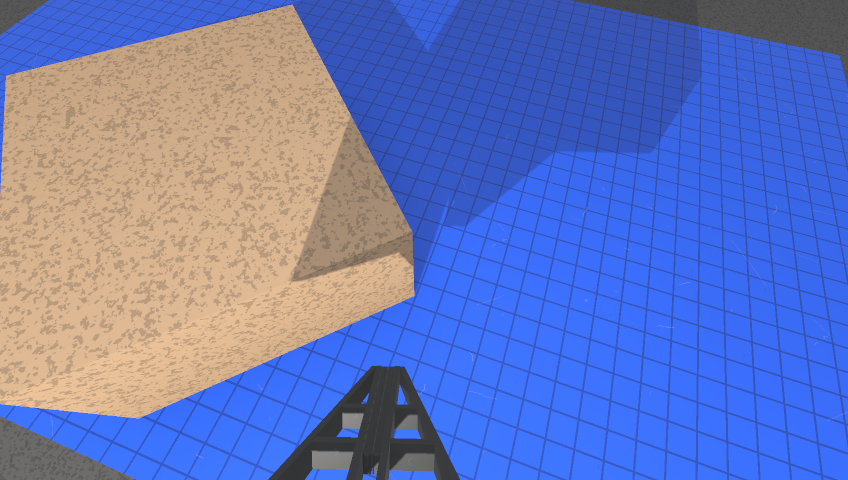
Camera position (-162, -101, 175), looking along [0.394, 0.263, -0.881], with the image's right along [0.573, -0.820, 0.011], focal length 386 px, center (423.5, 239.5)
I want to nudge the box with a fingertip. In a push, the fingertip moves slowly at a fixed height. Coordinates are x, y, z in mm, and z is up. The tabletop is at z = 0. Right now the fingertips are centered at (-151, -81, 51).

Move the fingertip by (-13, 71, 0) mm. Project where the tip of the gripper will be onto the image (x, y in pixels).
(200, 282)

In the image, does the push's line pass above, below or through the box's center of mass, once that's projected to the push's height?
Below it

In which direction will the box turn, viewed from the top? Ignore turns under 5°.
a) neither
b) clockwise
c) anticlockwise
b
